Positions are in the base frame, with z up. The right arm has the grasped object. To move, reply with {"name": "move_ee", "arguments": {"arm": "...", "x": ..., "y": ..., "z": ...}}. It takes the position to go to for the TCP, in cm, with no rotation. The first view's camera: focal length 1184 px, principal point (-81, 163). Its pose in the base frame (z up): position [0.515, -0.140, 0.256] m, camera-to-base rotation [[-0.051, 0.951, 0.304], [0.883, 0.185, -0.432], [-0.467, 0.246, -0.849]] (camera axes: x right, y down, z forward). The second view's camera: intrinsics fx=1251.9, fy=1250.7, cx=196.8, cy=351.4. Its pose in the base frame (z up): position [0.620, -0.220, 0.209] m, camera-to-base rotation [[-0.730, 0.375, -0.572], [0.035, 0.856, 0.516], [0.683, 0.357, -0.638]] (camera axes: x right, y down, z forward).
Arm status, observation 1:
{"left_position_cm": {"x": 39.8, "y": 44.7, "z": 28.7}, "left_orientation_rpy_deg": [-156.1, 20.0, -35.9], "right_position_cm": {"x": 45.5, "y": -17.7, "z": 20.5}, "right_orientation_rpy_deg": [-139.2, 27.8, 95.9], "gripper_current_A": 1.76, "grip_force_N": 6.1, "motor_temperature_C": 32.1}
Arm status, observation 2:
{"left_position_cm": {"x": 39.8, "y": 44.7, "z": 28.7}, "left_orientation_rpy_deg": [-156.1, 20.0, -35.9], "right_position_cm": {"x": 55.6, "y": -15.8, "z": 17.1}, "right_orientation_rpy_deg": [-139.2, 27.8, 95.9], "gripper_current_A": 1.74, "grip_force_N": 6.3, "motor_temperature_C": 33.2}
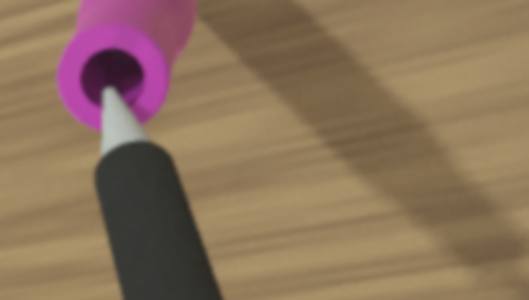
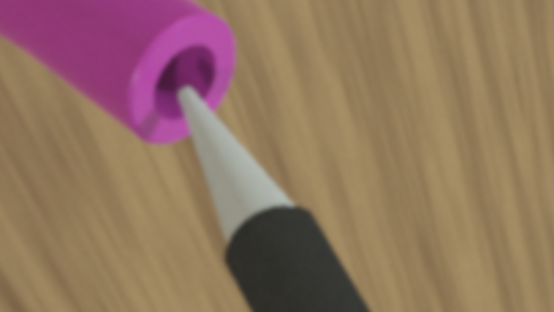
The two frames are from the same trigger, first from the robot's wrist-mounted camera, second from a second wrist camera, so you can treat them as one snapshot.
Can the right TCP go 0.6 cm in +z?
{"name": "move_ee", "arguments": {"arm": "right", "x": 55.6, "y": -15.8, "z": 17.7}}
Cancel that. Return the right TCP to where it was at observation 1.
{"name": "move_ee", "arguments": {"arm": "right", "x": 45.5, "y": -17.7, "z": 20.5}}
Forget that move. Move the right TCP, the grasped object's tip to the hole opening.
{"name": "move_ee", "arguments": {"arm": "right", "x": 55.5, "y": -15.8, "z": 17.0}}
